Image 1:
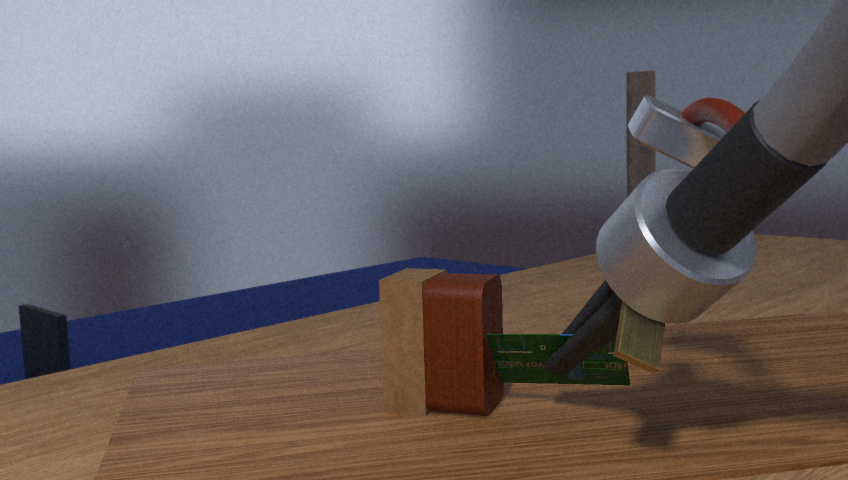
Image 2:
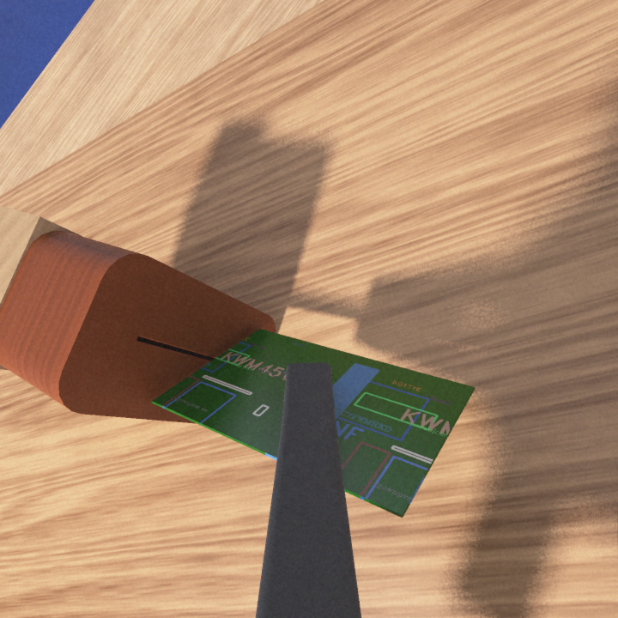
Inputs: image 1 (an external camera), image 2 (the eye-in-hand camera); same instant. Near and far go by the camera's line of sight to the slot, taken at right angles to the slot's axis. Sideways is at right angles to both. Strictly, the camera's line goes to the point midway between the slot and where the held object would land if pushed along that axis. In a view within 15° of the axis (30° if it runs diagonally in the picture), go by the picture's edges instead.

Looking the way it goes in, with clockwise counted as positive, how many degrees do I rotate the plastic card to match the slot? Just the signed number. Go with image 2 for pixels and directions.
+40

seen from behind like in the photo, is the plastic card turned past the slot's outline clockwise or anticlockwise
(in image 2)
anticlockwise

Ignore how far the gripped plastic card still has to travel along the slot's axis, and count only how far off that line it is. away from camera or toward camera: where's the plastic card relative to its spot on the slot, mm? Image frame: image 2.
away from camera, 7.5 mm

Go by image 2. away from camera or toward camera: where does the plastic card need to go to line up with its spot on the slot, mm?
toward camera, 7.5 mm

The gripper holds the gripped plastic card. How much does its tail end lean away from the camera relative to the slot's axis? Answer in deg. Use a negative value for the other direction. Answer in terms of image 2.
-2

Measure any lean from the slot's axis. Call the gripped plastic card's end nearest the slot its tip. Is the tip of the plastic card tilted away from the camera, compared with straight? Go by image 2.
Yes

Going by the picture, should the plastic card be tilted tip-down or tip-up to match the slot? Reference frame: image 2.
tip-up

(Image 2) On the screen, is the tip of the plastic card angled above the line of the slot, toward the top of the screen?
No

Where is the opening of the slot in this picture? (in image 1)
(493, 347)

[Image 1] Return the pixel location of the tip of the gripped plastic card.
(494, 358)

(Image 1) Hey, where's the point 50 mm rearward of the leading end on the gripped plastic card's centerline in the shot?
(570, 359)

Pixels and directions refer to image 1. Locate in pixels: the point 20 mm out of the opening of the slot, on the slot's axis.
(523, 349)

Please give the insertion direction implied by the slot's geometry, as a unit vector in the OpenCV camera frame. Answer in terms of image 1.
[-0.94, -0.02, 0.35]

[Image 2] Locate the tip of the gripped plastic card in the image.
(211, 361)

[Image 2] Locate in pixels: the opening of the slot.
(198, 355)

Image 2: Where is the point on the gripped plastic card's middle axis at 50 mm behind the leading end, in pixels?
(328, 401)

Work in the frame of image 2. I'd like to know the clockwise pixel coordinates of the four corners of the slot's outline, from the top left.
(141, 337), (241, 365), (240, 369), (139, 341)

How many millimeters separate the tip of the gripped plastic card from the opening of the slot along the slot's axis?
0.5 mm

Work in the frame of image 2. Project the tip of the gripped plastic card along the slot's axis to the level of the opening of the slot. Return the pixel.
(210, 361)

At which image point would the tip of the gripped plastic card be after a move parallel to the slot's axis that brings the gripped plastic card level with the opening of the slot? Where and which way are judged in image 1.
(493, 358)
